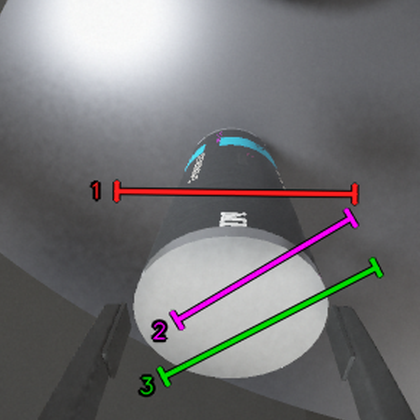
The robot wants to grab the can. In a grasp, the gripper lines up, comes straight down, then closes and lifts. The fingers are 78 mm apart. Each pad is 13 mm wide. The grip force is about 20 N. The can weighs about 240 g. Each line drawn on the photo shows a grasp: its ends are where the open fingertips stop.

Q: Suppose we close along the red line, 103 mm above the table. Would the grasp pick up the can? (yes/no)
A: no
